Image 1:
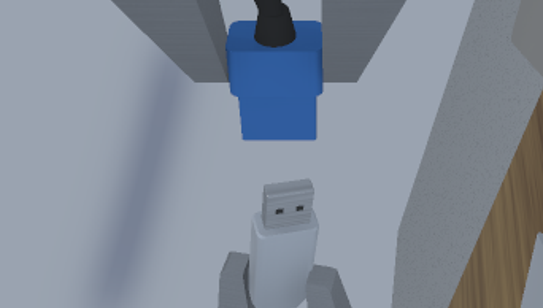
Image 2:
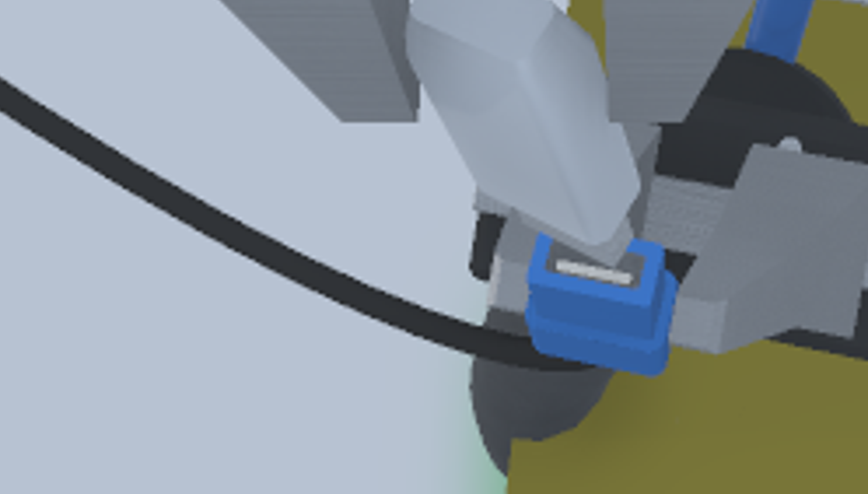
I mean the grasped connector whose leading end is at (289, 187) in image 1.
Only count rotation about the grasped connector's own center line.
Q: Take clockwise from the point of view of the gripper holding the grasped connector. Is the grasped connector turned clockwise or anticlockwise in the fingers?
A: clockwise
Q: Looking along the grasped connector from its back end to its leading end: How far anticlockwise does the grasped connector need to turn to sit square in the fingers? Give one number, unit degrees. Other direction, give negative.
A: 30
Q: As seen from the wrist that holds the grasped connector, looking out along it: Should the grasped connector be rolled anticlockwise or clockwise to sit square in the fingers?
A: anticlockwise
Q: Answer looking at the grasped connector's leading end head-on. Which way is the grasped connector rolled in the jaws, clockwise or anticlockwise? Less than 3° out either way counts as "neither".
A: anticlockwise
